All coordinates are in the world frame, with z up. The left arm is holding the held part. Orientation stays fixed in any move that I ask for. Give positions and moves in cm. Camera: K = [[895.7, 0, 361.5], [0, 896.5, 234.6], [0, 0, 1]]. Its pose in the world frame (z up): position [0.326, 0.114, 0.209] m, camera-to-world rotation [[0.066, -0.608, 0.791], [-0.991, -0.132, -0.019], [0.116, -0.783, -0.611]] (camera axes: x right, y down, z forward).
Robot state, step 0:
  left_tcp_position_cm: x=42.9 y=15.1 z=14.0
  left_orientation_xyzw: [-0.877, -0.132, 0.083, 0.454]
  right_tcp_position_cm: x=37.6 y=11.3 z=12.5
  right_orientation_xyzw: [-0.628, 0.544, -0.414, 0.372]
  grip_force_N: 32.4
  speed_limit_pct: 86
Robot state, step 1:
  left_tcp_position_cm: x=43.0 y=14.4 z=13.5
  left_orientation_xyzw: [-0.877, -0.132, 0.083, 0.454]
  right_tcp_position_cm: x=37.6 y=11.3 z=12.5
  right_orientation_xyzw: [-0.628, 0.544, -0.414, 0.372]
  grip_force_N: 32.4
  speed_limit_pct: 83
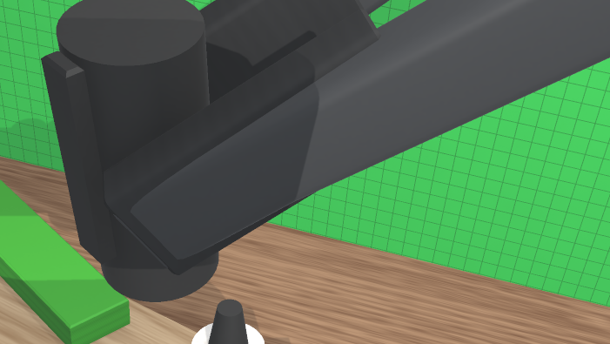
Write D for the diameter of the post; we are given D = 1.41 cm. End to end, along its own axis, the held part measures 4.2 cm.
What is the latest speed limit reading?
83%
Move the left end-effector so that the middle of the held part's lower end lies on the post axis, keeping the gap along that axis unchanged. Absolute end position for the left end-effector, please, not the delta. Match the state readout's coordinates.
x=43.4 y=13.4 z=13.5
